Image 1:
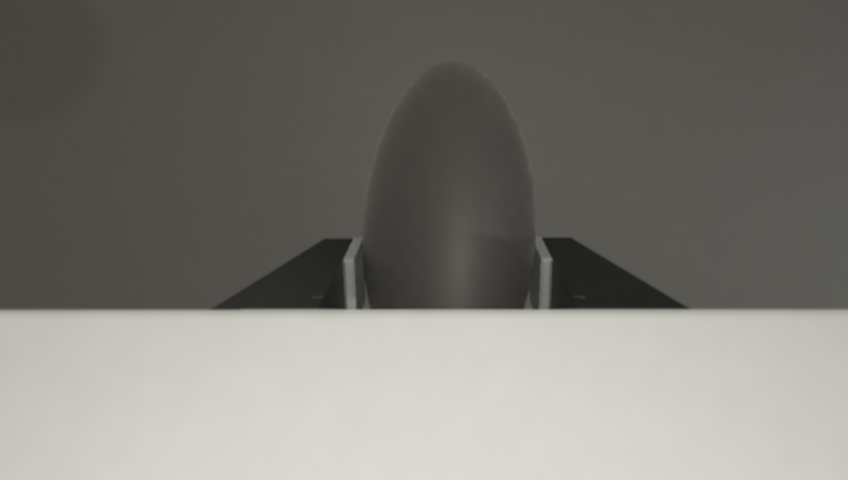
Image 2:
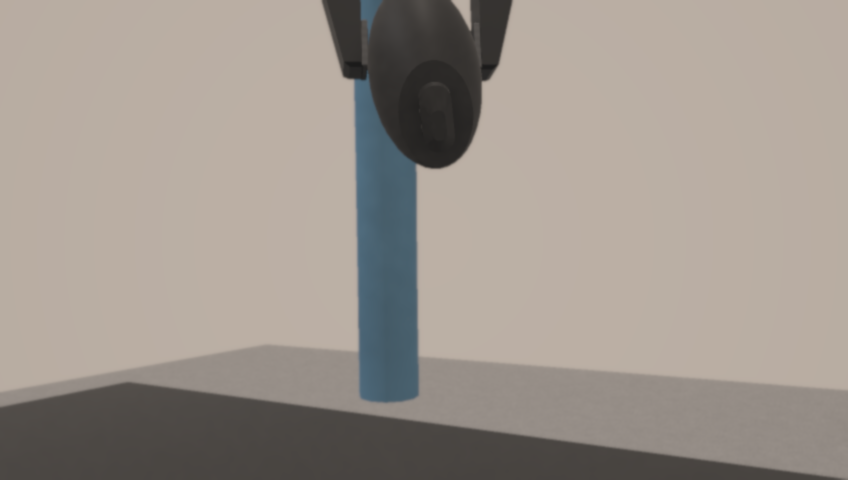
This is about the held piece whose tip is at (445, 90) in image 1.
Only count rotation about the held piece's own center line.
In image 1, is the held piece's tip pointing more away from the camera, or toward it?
Away
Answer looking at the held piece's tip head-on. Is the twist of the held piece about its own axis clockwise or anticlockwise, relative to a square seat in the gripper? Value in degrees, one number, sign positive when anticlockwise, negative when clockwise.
+10
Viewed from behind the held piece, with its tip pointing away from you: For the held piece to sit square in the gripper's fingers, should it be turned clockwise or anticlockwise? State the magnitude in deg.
Anticlockwise, 10°
